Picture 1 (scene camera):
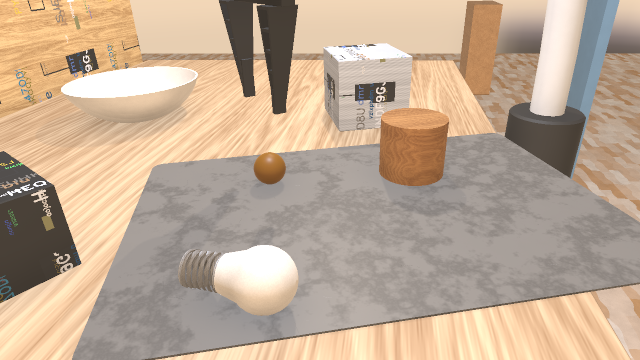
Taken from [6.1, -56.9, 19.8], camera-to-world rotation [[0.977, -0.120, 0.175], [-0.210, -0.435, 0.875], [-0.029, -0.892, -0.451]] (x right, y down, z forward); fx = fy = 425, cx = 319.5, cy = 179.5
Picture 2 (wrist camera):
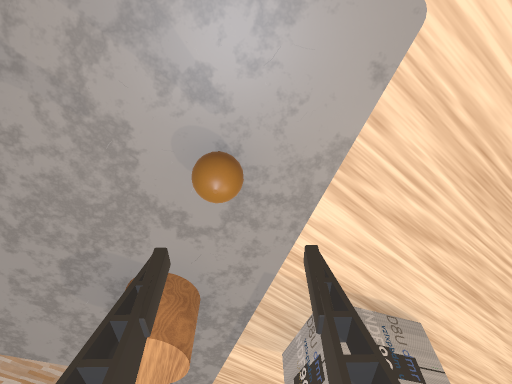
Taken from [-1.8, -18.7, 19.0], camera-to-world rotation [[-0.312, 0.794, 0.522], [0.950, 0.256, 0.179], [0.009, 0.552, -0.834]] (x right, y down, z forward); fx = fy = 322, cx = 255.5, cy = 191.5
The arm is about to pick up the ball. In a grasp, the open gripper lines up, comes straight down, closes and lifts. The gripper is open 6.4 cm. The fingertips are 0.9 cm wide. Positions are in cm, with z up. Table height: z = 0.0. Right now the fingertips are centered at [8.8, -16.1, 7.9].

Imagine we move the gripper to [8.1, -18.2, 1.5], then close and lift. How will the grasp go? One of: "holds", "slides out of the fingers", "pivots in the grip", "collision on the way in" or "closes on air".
holds

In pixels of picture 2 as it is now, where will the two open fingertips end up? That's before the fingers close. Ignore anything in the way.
[159, 166] and [263, 164]

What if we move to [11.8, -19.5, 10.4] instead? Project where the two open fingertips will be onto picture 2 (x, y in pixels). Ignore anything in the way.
[67, 327] and [213, 324]

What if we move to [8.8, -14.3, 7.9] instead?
[207, 263] and [339, 261]

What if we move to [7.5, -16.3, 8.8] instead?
[165, 247] and [314, 245]

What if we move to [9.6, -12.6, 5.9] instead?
[236, 253] and [351, 251]
